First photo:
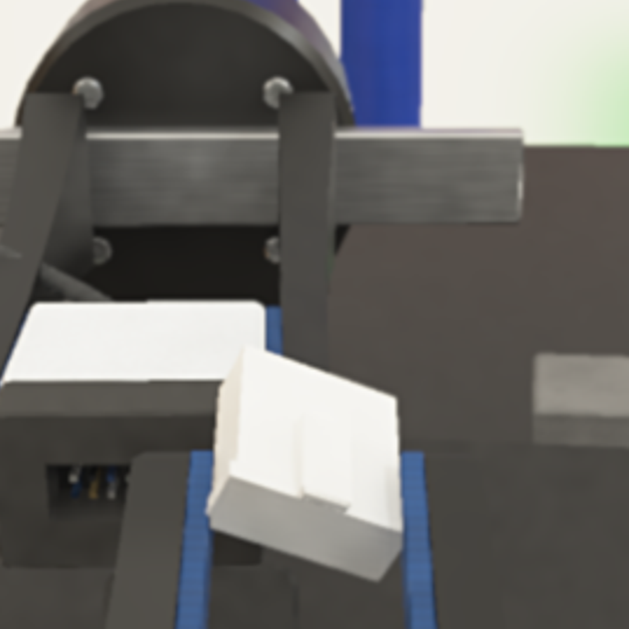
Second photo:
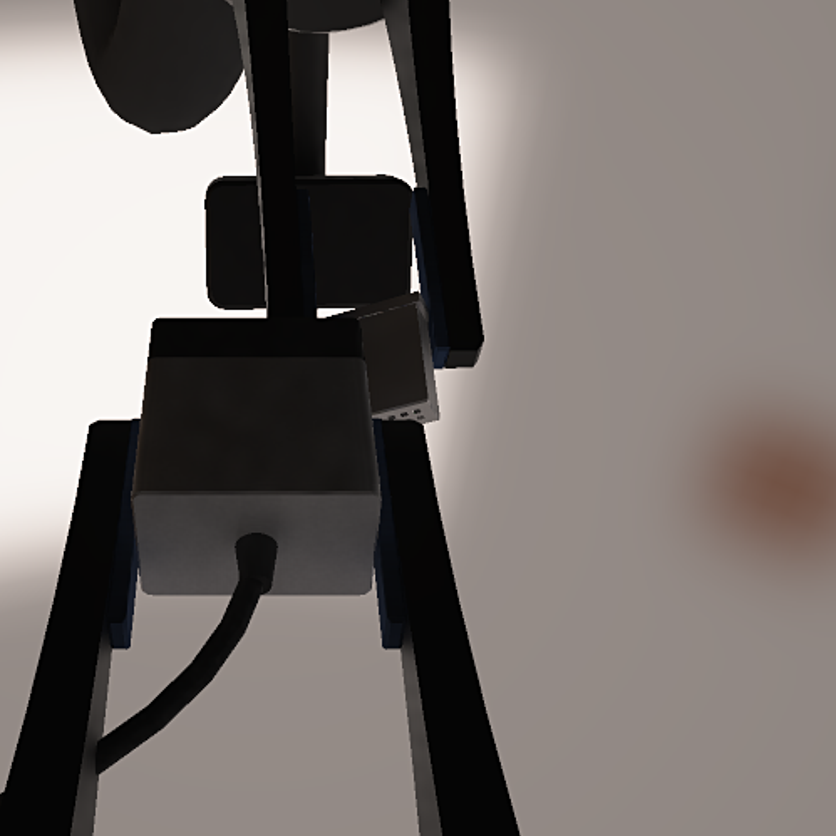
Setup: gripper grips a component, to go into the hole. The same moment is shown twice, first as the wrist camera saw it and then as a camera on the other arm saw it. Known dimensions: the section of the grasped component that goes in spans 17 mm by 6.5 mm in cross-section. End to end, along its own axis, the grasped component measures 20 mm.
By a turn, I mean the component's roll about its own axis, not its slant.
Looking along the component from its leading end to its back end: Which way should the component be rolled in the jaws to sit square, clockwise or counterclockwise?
clockwise

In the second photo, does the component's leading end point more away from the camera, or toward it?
toward

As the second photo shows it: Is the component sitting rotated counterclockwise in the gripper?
yes

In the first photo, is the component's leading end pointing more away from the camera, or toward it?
away

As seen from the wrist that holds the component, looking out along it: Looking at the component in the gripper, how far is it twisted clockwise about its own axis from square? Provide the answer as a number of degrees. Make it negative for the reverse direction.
24
